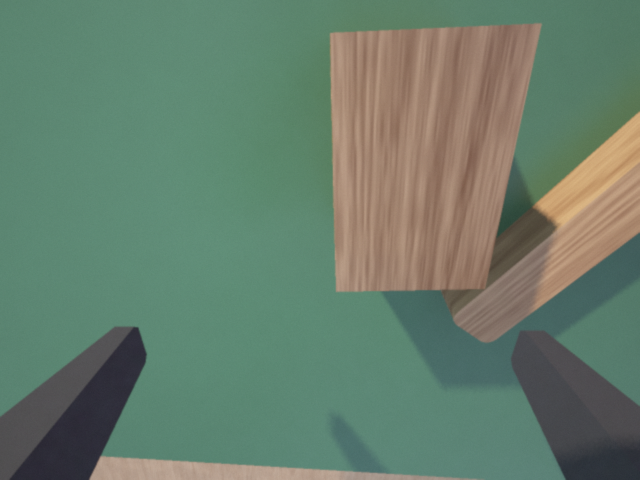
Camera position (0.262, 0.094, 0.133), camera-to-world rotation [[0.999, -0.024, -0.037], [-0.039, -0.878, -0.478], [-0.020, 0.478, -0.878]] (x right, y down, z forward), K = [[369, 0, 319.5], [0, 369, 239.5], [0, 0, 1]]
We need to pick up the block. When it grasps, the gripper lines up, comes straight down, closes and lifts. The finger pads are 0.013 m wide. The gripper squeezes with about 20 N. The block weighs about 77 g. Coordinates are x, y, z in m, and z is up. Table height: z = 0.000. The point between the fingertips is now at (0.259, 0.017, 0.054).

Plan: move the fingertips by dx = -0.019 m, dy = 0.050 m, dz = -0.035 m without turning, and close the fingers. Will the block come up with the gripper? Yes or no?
No

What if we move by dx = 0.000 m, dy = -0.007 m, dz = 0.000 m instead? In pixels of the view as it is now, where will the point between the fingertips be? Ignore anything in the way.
(327, 361)

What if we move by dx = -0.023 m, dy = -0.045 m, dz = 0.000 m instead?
(264, 441)

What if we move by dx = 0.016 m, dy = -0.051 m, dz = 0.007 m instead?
(380, 469)

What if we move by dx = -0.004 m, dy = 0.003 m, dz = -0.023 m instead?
(316, 286)
